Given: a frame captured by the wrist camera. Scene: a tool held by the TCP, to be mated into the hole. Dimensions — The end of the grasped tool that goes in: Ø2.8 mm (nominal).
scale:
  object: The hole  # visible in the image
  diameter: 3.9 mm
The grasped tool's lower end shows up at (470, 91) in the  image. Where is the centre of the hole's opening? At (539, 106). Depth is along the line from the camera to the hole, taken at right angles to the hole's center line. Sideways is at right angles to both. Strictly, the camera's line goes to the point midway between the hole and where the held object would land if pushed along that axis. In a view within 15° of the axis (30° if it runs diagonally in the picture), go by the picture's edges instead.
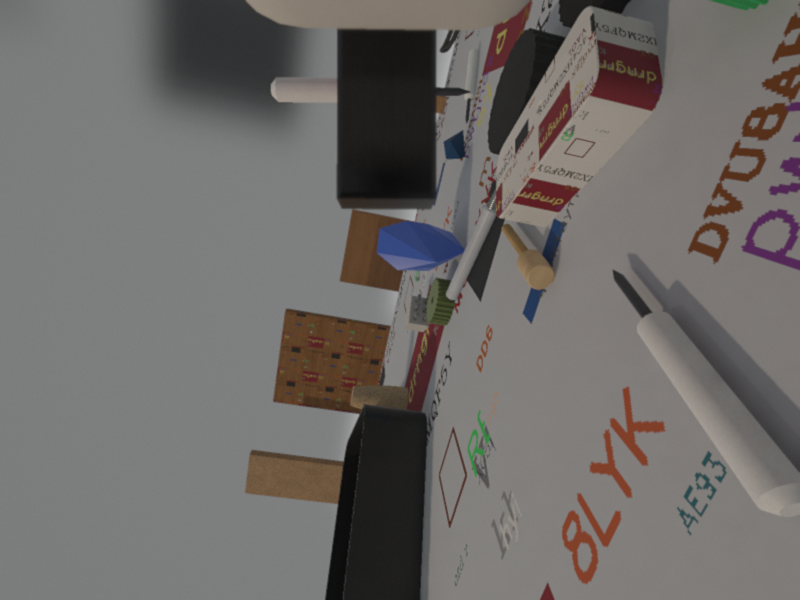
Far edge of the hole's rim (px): (537, 106)
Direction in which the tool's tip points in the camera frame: [1.00, 0.00, 0.02]
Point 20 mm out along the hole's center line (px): (485, 94)
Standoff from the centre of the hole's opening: 24.9 mm
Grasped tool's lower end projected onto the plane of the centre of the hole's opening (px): (535, 107)
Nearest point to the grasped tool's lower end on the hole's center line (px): (472, 90)
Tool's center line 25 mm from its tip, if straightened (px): (401, 75)
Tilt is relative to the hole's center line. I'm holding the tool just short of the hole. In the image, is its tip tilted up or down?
Up
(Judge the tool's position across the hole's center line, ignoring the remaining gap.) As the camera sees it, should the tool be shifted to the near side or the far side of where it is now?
the near side
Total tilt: 12 degrees
